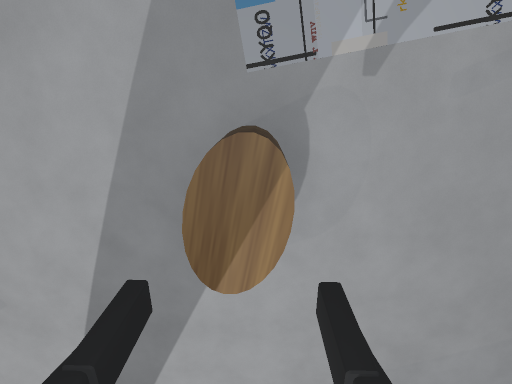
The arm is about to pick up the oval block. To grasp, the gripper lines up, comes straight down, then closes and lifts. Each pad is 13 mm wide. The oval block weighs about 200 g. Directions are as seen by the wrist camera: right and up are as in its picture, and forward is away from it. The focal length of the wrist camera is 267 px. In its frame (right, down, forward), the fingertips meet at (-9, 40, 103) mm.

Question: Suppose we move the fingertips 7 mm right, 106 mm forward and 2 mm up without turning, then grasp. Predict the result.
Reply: A finger hits the oval block on the way in.

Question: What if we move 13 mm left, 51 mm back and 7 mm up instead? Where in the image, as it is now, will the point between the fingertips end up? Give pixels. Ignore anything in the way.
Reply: (143, 361)

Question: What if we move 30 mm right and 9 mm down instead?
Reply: (310, 320)

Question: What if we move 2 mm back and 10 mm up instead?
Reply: (232, 273)

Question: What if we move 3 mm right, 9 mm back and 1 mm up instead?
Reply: (239, 304)
